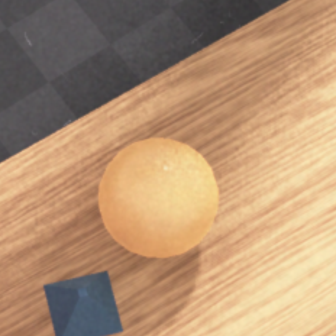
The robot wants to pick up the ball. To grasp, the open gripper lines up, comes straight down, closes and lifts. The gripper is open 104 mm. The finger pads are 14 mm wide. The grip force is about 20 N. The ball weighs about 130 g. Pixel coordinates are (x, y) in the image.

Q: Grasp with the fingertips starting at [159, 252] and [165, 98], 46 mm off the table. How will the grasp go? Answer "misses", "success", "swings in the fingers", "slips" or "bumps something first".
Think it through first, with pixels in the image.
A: Way in: clear.
The fingers overlap it by 28 mm from their tips.
Width at the pads: 69 mm
Once gripped, the pads press on it about 10° from head-on.
Weight: about 130 g
Center of mass: [158, 198], 2 mm horizontally from the middle of where it's gripped
The pads can hold that.
Answer: success
